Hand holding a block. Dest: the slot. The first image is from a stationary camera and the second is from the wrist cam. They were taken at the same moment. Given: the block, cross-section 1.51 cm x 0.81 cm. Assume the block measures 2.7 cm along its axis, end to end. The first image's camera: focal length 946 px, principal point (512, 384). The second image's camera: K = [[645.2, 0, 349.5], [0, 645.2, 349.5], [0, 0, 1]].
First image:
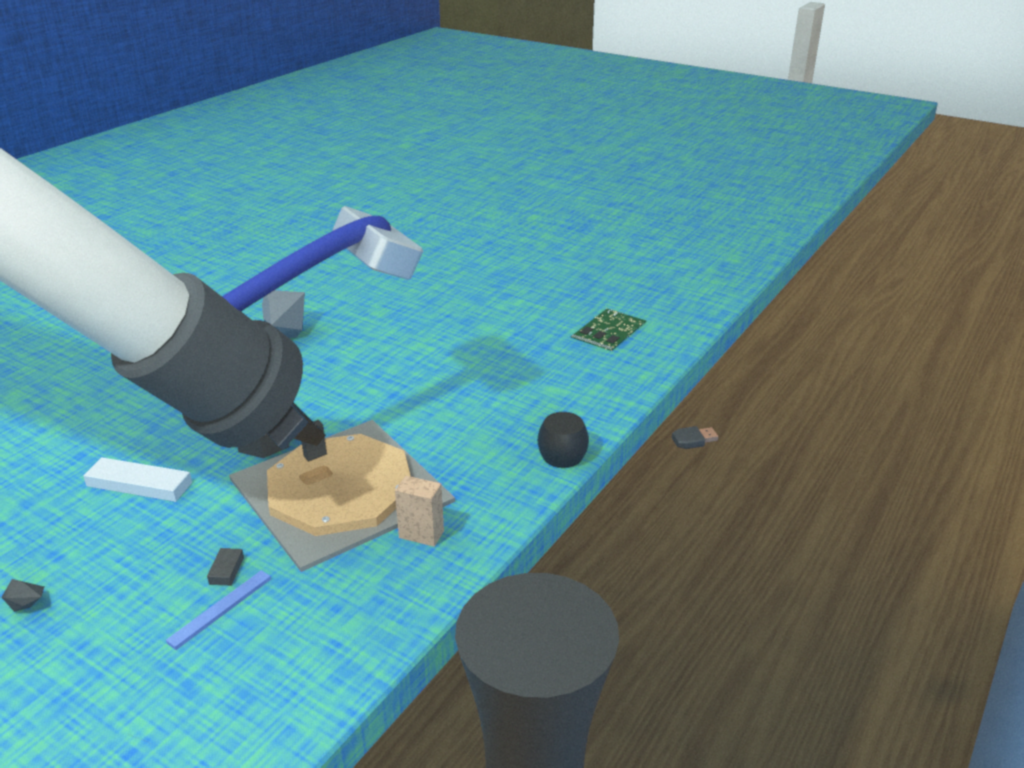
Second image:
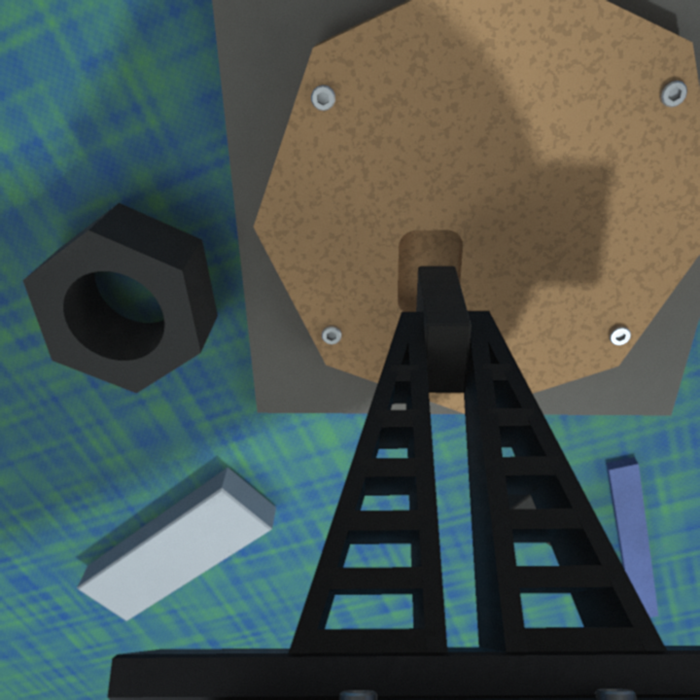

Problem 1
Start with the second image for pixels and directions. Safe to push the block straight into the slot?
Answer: Yes. It's lined up and straight, so slide it straight in.
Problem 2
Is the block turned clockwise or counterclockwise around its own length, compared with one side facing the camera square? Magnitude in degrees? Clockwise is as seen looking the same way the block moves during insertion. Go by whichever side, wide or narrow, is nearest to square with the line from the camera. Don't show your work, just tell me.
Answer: Clockwise, 12°
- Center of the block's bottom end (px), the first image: (315, 455)
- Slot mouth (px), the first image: (316, 475)
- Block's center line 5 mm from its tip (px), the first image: (314, 450)
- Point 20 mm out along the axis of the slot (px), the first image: (312, 452)
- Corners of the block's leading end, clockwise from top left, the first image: (304, 457), (322, 449), (326, 454), (308, 461)
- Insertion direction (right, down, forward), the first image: [0.00, 0.84, 0.54]
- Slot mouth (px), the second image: (429, 274)
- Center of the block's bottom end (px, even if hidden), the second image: (435, 297)
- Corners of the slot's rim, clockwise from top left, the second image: (399, 230), (464, 230), (457, 314), (397, 314)
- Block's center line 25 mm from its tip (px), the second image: (445, 355)
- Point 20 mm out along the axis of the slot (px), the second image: (436, 311)
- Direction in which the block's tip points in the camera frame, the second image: [0.03, -0.51, 0.86]
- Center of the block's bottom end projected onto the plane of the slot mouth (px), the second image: (429, 267)
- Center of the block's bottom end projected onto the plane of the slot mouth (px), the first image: (318, 474)
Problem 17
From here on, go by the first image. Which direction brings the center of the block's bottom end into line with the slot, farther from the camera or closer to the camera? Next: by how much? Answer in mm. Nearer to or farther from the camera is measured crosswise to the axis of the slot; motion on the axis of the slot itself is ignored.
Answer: Closer, 0.7 mm
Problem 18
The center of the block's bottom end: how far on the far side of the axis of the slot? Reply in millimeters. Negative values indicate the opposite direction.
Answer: 0.7
